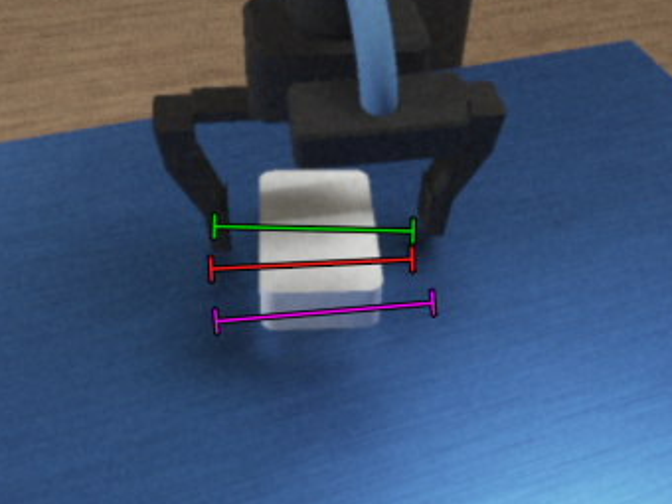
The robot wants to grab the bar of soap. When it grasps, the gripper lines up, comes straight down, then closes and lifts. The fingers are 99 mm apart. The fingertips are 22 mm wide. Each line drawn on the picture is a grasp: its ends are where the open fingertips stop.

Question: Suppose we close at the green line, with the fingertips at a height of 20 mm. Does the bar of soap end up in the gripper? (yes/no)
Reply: yes
